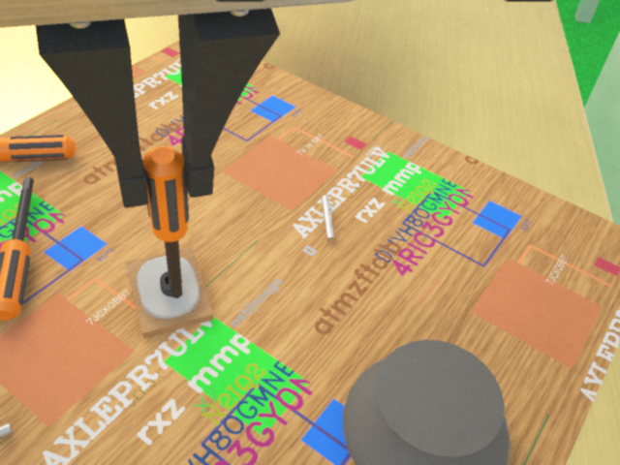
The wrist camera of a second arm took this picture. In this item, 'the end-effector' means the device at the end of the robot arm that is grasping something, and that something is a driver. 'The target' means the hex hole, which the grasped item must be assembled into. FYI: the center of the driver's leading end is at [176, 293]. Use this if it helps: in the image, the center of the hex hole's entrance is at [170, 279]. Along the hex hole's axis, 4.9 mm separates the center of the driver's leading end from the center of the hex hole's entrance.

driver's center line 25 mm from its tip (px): [173, 265]
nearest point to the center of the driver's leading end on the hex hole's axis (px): [170, 275]
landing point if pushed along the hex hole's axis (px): [177, 298]
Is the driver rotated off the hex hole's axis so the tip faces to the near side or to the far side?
near side
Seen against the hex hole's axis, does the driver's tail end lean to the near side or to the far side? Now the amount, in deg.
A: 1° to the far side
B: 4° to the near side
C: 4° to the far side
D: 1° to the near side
C
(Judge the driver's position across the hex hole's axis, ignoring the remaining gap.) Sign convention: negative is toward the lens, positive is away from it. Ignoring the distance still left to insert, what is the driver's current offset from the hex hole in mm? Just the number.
-9.9
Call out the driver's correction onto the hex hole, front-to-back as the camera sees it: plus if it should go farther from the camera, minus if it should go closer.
+9.9 mm
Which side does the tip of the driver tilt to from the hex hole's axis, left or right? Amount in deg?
right, 1°
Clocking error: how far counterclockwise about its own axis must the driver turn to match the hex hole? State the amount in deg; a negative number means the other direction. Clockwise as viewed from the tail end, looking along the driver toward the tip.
3
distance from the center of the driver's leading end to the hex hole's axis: 10.1 mm
